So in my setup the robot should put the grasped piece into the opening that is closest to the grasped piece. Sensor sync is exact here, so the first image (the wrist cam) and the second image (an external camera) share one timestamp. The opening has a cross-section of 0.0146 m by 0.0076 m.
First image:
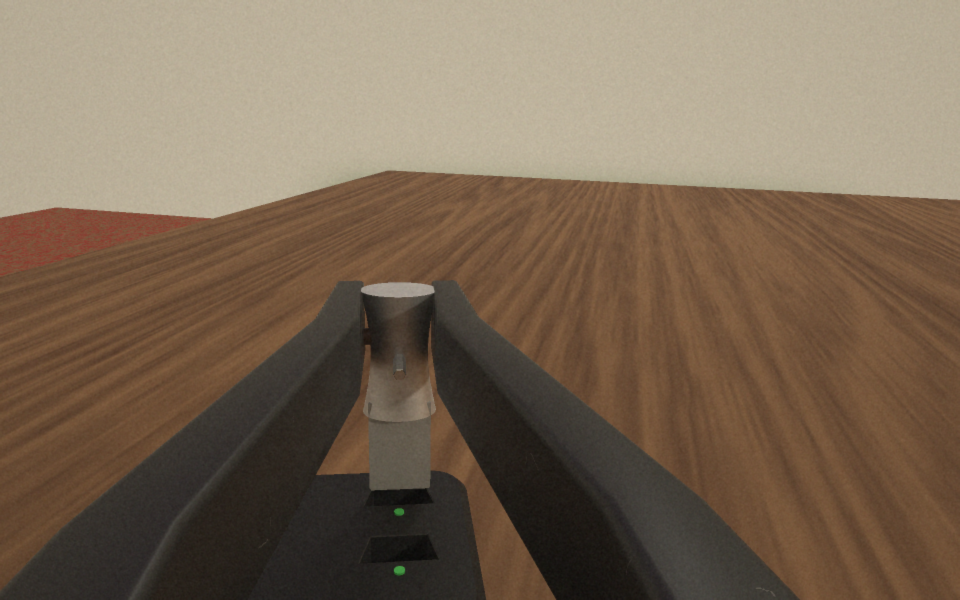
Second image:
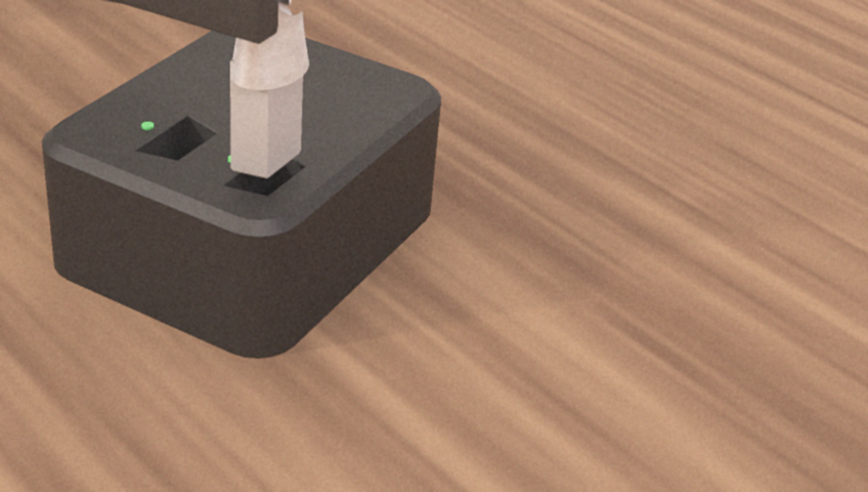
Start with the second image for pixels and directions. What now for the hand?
It's lined up and straight, so slide it straight in.
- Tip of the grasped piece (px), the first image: (400, 481)
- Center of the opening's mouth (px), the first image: (398, 494)
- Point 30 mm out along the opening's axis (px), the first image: (397, 364)
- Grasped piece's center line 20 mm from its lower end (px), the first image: (399, 396)
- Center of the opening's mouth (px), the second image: (267, 173)
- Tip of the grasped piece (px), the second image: (268, 159)
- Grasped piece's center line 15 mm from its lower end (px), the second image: (269, 79)
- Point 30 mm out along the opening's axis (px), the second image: (269, 7)
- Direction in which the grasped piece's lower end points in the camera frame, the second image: [-0.08, 0.81, 0.58]
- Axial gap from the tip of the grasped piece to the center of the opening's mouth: 3 mm
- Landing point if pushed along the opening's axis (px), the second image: (268, 174)
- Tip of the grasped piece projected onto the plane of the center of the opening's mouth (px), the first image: (400, 493)
